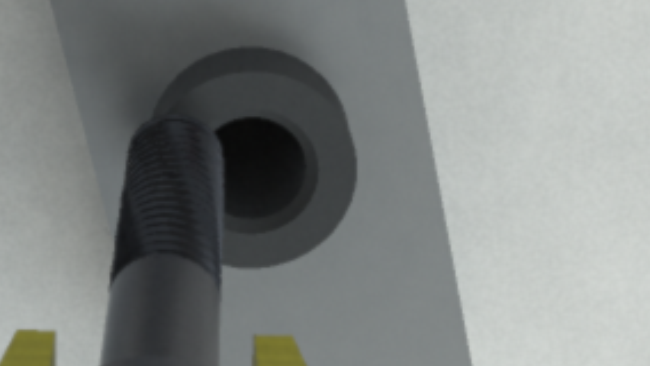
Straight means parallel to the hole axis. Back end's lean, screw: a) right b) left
b
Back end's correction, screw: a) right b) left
a
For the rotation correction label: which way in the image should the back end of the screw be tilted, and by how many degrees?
Right, 2°
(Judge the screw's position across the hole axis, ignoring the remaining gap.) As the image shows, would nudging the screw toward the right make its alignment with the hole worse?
No
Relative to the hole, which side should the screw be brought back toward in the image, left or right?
Right
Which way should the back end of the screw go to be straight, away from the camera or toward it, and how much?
Toward the camera, 6 degrees.
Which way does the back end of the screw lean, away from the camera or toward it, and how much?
Away from the camera, 6 degrees.
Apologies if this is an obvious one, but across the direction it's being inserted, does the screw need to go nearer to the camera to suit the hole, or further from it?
further
